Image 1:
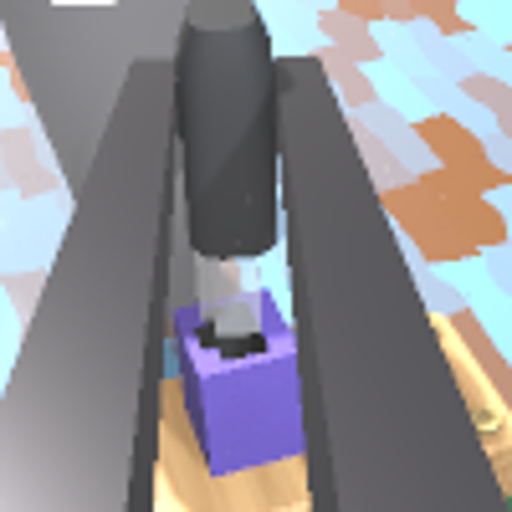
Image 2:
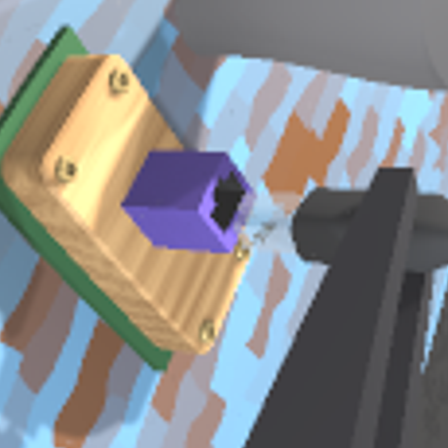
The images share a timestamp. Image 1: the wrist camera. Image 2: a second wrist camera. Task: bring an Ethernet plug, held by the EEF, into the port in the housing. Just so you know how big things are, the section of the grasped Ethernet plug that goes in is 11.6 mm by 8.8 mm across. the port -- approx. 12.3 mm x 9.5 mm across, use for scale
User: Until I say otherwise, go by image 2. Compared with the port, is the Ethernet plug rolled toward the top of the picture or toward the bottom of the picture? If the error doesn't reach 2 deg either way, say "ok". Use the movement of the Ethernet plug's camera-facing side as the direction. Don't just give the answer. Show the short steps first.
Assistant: Across its tip, its midline runs from (243, 203) to (256, 236)
Matched to the port, that would run from (241, 207) to (258, 232)
So it's rolled about 16° toward the top of the picture
=> Up
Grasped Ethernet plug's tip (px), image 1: (238, 309)
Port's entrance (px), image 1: (235, 330)
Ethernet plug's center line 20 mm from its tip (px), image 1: (232, 198)
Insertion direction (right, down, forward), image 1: [0.08, 0.90, 0.44]
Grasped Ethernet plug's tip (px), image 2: (249, 220)
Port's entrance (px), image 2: (228, 203)
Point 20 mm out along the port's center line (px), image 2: (304, 206)
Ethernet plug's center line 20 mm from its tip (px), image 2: (330, 226)
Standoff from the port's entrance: 7.9 mm
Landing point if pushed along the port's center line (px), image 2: (220, 218)
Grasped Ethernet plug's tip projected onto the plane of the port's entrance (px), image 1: (242, 348)
